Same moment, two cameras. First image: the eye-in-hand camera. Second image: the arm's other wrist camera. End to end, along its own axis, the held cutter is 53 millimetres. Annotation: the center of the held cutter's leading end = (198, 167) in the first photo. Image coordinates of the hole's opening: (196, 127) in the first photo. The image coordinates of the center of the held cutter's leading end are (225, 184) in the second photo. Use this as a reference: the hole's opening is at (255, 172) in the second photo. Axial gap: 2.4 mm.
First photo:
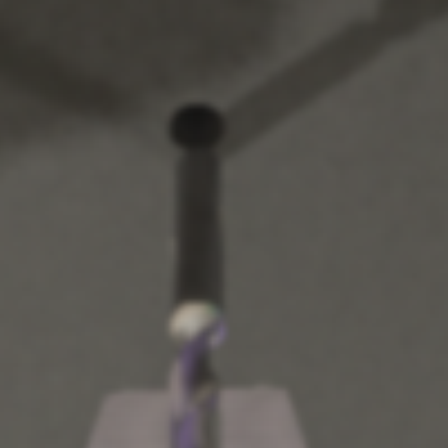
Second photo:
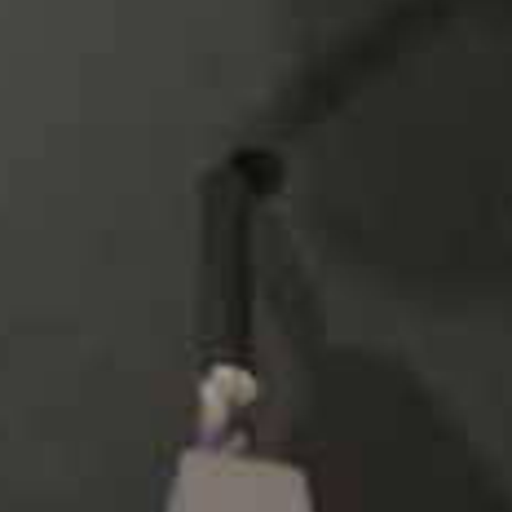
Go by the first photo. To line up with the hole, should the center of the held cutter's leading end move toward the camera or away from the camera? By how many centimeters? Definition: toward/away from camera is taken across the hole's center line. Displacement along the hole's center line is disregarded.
toward, 0.20 cm
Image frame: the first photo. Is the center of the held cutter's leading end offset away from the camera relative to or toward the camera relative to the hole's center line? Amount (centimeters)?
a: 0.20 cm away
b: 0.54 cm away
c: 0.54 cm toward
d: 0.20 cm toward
a
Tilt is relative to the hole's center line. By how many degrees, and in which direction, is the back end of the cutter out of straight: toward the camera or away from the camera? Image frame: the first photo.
4.2°, toward the camera
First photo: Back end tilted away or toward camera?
toward
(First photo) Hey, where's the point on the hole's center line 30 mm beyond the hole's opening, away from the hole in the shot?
(201, 358)
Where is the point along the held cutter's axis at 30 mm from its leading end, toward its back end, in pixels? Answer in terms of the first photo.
(198, 377)
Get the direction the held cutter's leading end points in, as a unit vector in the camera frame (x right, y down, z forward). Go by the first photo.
[0.01, -0.45, 0.89]
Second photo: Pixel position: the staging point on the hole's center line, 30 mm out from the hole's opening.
(226, 434)
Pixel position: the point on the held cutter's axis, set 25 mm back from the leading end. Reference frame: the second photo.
(226, 404)
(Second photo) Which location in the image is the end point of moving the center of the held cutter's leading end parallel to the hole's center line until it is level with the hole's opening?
(228, 166)
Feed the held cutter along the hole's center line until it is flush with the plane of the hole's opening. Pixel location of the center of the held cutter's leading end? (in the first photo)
(198, 151)
